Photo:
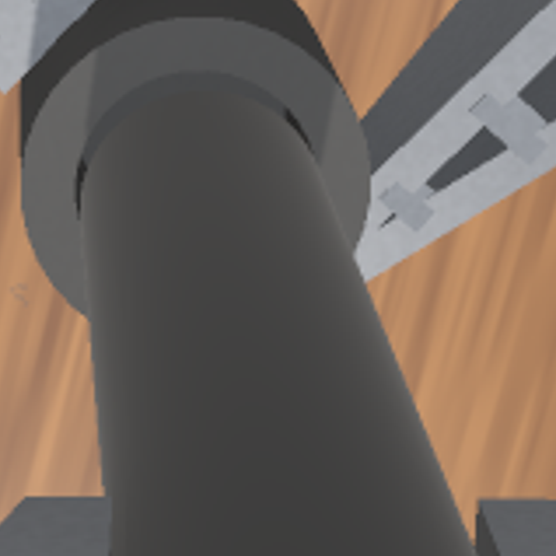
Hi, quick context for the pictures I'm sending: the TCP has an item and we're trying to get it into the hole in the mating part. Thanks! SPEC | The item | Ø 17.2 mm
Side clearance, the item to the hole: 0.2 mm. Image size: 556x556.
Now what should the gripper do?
It's lined up and straight, so slide it straight in.
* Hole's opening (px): [197, 188]
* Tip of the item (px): [202, 208]
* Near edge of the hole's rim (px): [169, 74]
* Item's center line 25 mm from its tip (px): [232, 333]
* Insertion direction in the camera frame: [-0.11, -0.31, 0.95]
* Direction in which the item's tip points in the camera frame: [-0.11, -0.31, 0.95]
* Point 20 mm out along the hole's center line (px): [219, 279]
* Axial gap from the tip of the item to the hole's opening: 5.2 mm
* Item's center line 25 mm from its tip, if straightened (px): [232, 333]
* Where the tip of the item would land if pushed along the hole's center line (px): [197, 187]
